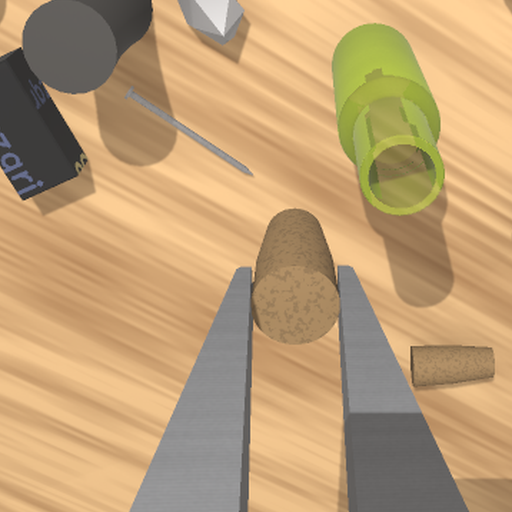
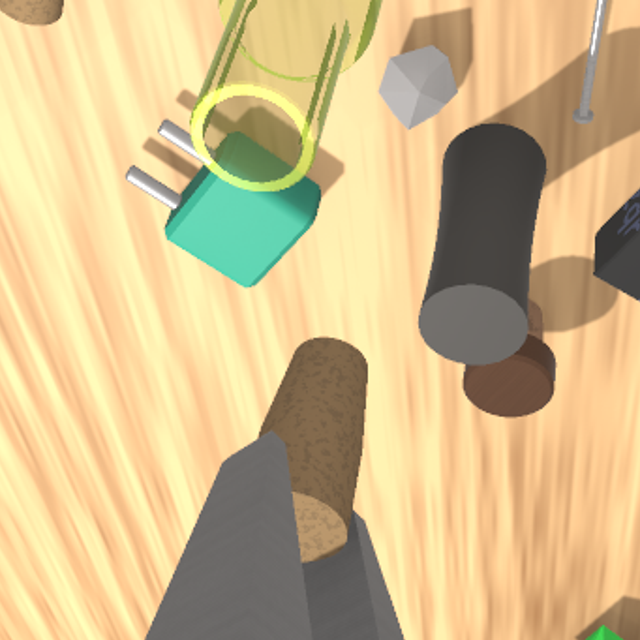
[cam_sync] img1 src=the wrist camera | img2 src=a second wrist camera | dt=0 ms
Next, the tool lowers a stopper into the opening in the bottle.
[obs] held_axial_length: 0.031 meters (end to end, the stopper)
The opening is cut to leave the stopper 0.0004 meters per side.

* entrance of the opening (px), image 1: [402, 176]
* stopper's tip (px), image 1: [294, 234]
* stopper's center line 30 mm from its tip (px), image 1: [295, 303]
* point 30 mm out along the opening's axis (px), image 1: [415, 228]
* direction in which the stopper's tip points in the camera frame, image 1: [-0.04, -0.47, 0.88]
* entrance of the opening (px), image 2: [252, 140]
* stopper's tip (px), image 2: [330, 365]
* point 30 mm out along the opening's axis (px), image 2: [208, 270]
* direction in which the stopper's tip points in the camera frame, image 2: [0.17, -0.78, 0.61]
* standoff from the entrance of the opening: 28 mm
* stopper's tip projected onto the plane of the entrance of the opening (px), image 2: [358, 245]
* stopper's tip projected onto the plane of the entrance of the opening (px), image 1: [295, 185]
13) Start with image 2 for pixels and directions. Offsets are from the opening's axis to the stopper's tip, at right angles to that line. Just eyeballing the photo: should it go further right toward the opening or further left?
It should go further left.
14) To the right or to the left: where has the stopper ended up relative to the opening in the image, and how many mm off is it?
To the right, 21 mm
